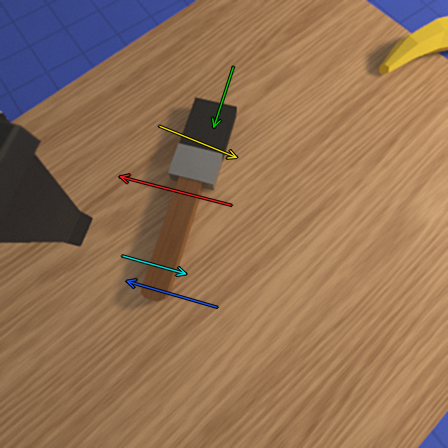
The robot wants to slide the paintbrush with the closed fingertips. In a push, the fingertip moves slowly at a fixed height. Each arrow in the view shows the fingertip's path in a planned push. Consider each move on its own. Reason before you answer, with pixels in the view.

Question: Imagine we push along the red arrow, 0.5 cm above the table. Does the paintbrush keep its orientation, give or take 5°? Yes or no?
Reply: Center of mass: (192, 180)
Path: (231, 205) to (120, 176)
Looking along the push, its line passes 1.1 cm left of the center of mass.
Pushing on the left turns it clockwise.
Answer: No

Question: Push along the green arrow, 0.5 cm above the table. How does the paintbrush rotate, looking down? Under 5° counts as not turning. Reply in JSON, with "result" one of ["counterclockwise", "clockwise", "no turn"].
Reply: Center of mass: (192, 180)
Path: (233, 67) to (213, 126)
Looking along the push, its line passes 0.3 cm left of the center of mass.
That leaves almost no lever to turn it.
Answer: {"result": "no turn"}
